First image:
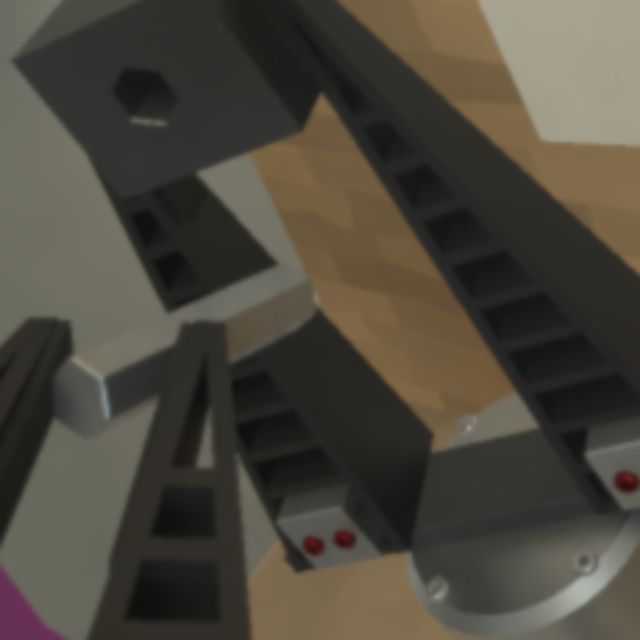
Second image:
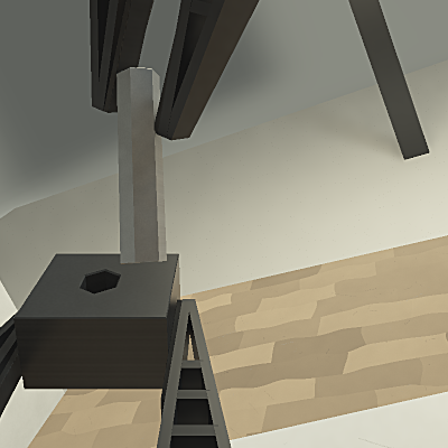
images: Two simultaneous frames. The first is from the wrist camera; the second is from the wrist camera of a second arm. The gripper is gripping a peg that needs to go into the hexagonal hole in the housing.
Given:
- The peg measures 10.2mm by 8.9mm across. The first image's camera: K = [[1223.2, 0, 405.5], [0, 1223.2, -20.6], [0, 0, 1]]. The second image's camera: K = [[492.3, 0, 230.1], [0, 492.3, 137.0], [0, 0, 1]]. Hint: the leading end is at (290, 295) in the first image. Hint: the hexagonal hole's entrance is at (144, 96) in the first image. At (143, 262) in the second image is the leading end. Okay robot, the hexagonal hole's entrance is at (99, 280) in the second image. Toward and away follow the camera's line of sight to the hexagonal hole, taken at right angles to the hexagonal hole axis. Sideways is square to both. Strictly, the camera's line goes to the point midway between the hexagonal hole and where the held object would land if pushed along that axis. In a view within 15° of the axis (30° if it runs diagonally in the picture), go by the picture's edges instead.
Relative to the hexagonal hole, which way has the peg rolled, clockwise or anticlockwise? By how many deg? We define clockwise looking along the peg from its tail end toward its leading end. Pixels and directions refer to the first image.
10° clockwise
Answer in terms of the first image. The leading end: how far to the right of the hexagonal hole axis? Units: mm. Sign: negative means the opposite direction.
35
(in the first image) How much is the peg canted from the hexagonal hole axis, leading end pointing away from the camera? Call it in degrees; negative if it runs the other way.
14
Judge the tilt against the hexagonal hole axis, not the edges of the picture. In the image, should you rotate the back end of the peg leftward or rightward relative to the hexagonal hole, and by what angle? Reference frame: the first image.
Rightward, 27°
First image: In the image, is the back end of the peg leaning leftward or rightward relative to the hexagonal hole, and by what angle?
Leftward, 27°
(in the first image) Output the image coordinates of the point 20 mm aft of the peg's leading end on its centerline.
(206, 336)
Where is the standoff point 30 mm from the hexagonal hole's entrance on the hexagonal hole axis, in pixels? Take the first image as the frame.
(64, 216)
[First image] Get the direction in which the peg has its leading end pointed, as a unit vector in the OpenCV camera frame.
[0.50, -0.06, 0.87]
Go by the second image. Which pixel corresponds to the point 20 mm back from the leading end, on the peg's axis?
(141, 173)
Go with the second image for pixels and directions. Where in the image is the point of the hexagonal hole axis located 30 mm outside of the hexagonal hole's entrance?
(91, 185)
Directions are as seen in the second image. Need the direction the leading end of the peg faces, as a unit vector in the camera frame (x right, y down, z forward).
[0.07, 0.97, -0.23]
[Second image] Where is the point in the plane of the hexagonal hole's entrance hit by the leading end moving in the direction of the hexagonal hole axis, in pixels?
(149, 352)
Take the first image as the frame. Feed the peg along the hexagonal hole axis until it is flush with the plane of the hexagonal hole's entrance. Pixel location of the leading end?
(331, 193)
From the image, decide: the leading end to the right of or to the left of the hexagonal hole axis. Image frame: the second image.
right
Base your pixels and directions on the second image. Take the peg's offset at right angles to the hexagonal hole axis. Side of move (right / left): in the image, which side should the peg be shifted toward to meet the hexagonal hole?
Left
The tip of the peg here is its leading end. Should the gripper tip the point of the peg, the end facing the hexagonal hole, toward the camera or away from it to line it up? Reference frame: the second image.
Away from it
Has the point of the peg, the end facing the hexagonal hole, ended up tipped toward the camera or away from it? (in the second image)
Toward the camera
